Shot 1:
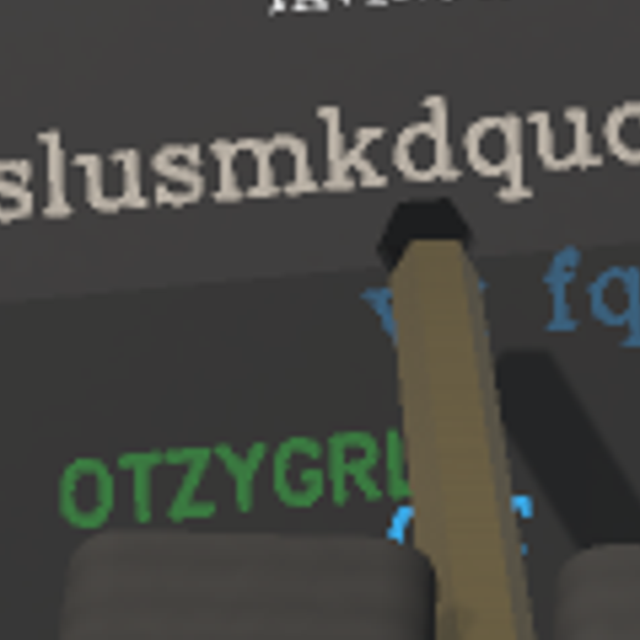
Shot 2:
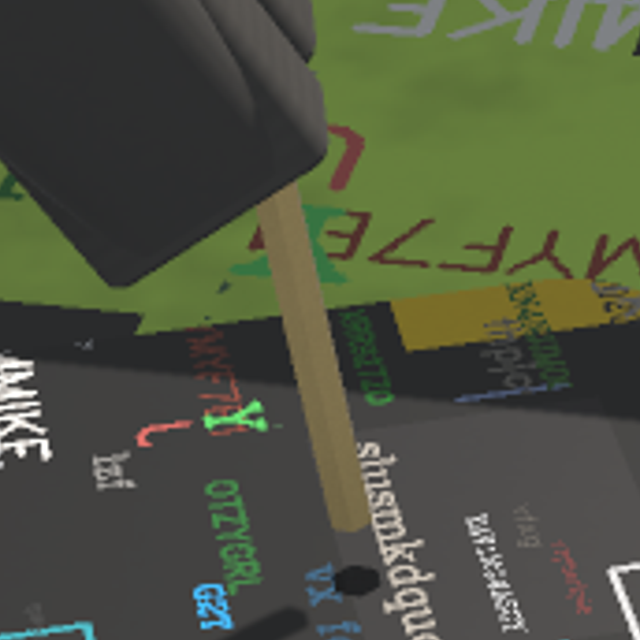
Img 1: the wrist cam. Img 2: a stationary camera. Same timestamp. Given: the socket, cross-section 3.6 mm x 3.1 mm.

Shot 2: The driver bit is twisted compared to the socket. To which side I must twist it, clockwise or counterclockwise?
Counterclockwise

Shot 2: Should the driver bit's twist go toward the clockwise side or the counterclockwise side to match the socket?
counterclockwise

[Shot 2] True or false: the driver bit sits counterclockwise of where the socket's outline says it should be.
False.

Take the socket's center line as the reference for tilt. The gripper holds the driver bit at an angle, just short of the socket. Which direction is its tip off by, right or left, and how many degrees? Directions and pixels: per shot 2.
Right, 7 degrees
